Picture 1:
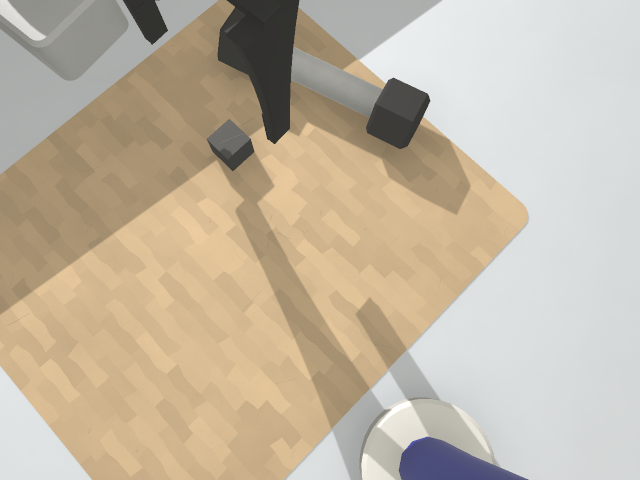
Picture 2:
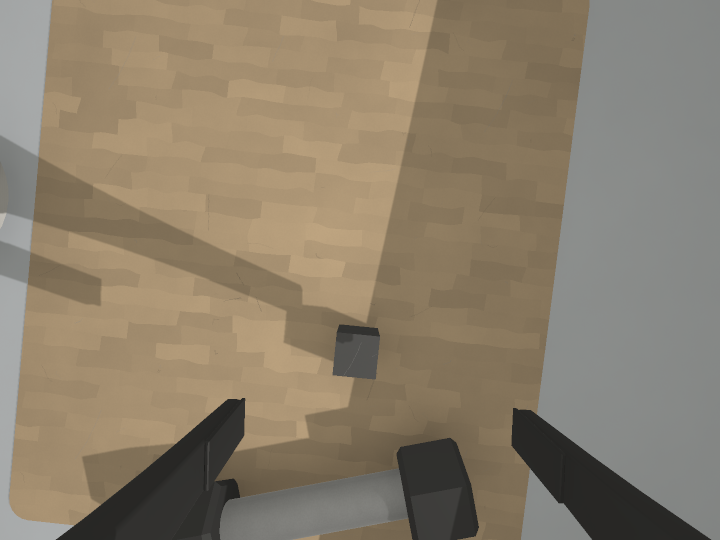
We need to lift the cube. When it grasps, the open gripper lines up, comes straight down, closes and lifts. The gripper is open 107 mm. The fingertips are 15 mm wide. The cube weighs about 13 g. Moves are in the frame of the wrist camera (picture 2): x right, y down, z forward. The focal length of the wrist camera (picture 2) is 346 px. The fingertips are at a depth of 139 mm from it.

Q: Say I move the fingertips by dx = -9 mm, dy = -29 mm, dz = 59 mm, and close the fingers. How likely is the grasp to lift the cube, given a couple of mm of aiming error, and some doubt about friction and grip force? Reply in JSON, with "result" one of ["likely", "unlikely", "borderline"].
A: {"result": "likely"}
